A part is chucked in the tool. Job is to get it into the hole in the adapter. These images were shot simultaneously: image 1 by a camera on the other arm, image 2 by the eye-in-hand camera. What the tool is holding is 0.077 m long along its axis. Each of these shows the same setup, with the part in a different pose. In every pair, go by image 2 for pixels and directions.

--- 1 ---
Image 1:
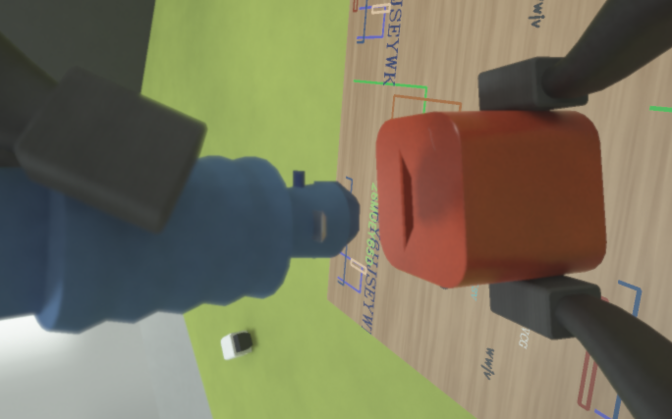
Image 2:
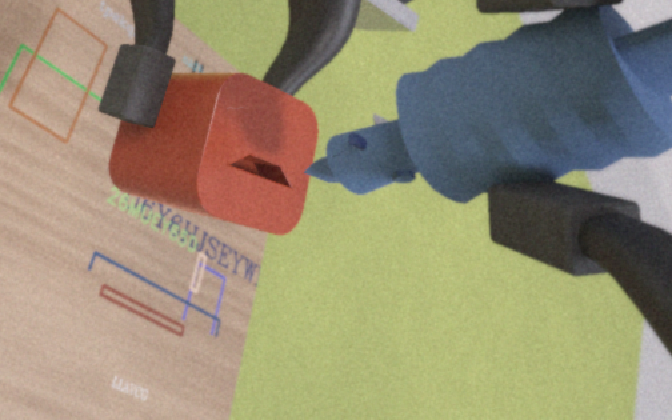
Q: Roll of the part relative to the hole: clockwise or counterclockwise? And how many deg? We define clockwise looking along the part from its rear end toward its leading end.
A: clockwise, 1°
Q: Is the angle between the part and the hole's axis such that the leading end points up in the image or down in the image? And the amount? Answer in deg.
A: down, 22°
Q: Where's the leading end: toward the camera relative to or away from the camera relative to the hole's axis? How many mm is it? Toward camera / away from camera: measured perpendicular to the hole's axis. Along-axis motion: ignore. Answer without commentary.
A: away, 2.6 mm

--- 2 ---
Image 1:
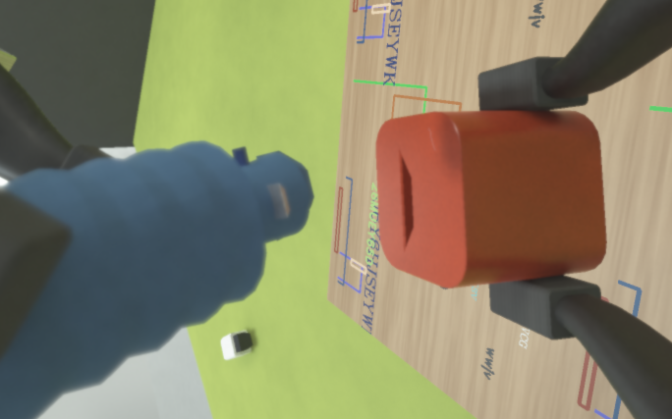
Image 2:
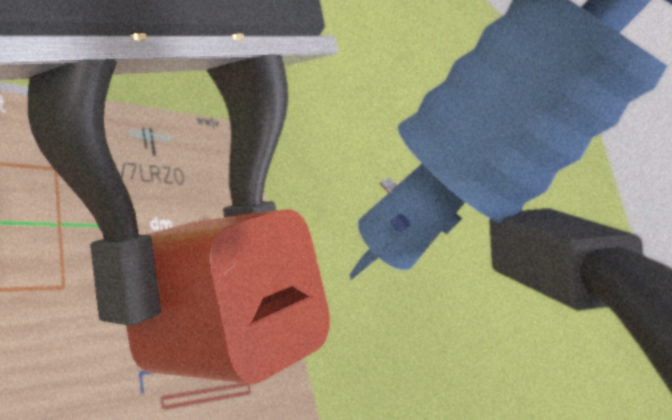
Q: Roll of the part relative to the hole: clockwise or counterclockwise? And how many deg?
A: counterclockwise, 6°
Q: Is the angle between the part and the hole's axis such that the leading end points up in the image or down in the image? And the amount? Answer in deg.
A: down, 35°
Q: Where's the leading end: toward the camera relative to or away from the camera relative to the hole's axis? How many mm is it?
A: toward, 6.5 mm

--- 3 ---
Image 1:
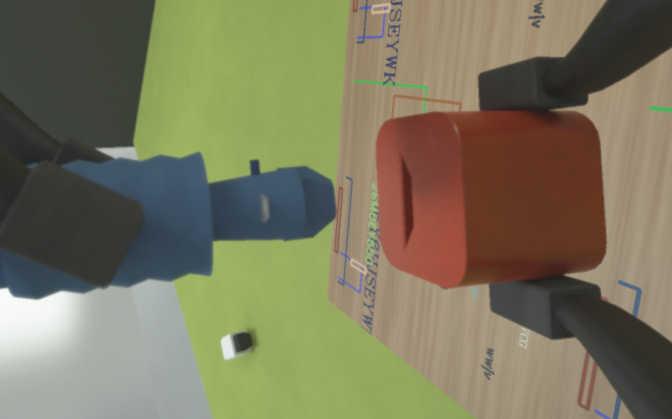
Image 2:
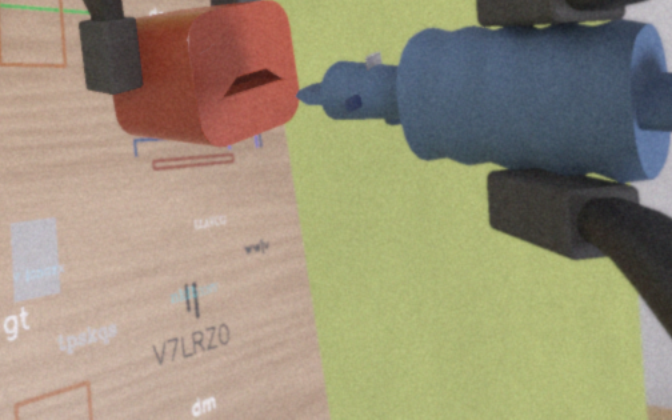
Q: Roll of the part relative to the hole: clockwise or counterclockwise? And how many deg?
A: counterclockwise, 4°
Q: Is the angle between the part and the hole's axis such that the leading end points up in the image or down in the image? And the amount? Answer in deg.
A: 0°
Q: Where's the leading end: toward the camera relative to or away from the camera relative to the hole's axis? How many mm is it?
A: toward, 0.9 mm

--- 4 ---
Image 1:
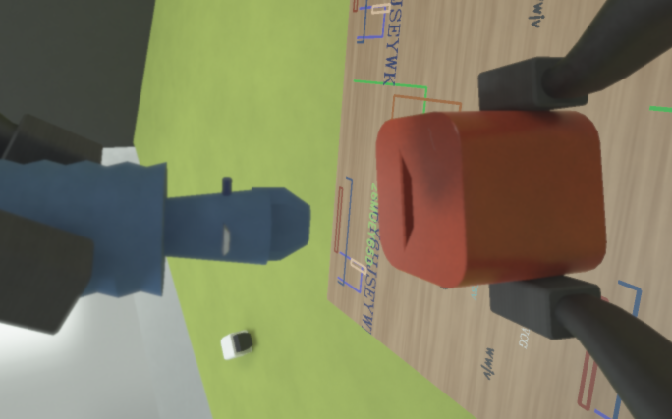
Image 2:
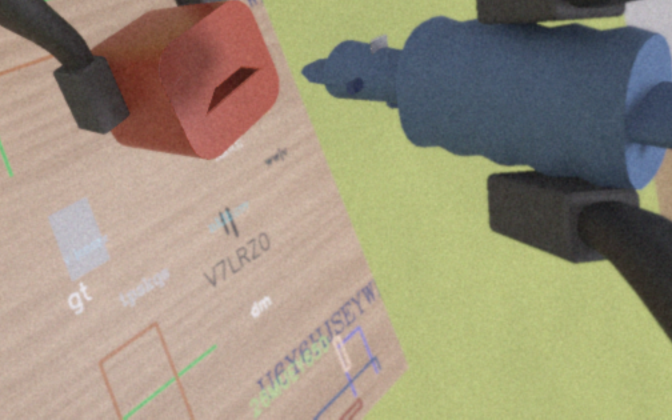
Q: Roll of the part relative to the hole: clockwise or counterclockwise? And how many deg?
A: clockwise, 13°
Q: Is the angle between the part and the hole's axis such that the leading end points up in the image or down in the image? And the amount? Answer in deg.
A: up, 7°
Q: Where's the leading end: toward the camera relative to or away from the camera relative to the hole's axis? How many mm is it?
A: away, 1.0 mm

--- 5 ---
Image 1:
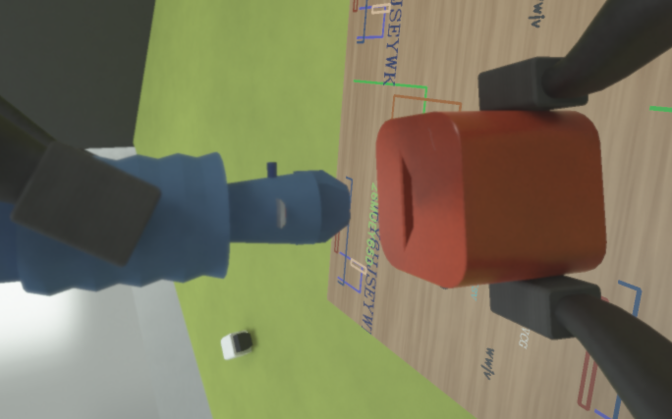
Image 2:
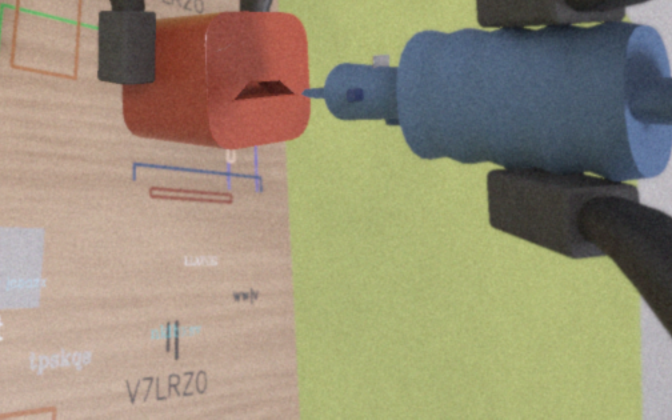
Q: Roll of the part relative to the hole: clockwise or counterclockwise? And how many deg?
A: 0°
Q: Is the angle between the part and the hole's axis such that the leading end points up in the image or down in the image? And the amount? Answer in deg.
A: 0°
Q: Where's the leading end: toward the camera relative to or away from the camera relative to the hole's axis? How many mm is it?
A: 0.0 mm

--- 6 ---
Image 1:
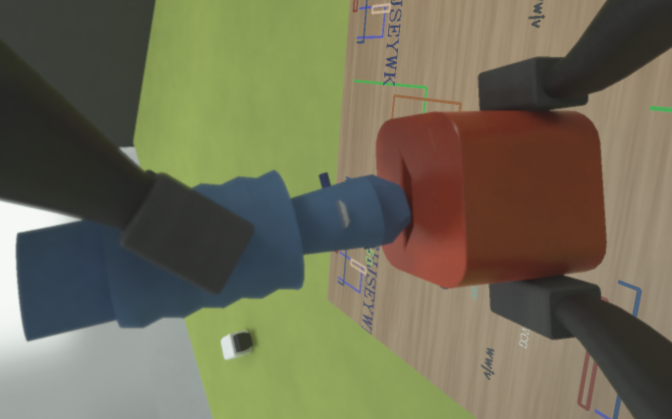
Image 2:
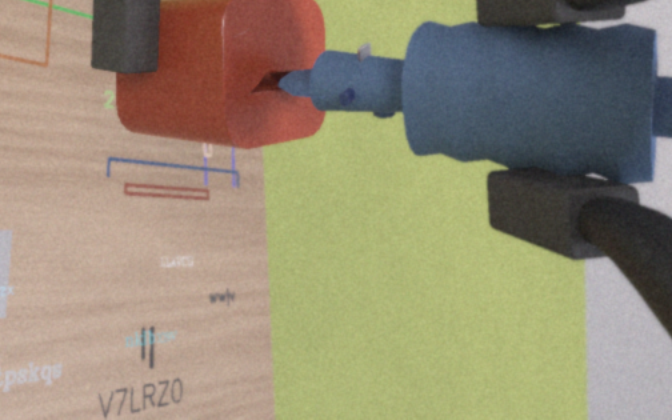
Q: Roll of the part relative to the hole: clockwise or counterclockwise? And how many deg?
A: counterclockwise, 15°
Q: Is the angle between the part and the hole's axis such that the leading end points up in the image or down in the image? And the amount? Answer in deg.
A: up, 2°
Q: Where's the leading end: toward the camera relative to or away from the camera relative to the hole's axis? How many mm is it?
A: away, 0.1 mm
